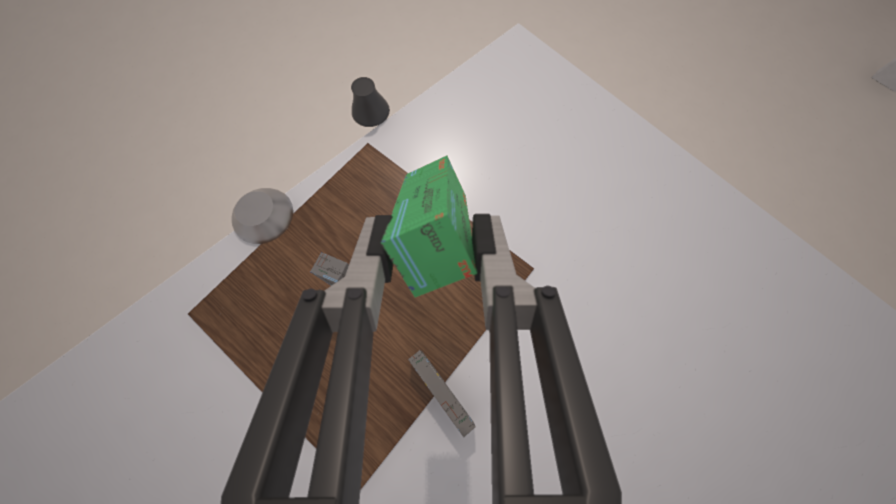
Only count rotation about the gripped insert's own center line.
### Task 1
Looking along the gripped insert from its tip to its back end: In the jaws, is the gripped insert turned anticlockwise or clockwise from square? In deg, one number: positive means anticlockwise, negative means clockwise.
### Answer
-24
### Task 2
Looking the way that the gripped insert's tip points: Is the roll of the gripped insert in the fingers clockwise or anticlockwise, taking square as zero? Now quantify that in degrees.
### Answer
anticlockwise, 24 degrees
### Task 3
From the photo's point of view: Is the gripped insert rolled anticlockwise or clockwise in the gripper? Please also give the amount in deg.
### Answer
anticlockwise, 24 degrees
